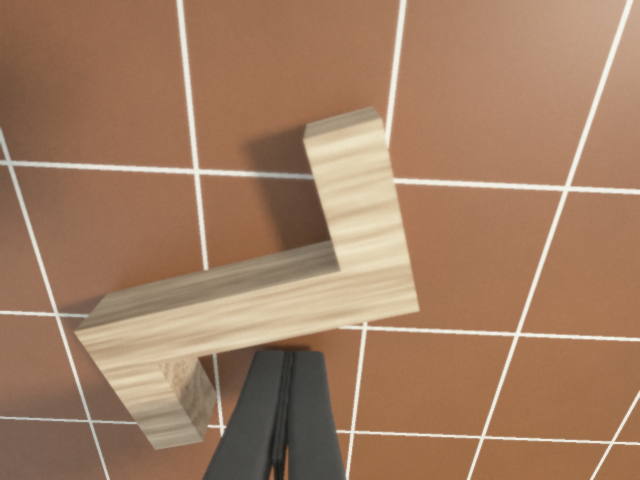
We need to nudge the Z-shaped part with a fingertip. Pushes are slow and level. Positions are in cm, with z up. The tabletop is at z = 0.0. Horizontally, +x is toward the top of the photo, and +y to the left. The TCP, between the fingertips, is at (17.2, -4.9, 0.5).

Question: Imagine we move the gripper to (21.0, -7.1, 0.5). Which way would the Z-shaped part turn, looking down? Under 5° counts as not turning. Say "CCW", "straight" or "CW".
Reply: CCW

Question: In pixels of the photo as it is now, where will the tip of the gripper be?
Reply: (362, 264)

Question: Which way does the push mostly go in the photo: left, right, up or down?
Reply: up

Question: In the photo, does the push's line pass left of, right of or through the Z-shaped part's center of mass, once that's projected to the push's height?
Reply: Right of it

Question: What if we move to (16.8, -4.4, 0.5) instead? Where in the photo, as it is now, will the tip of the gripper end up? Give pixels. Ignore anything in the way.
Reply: (273, 375)

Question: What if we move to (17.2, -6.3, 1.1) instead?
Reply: (334, 381)
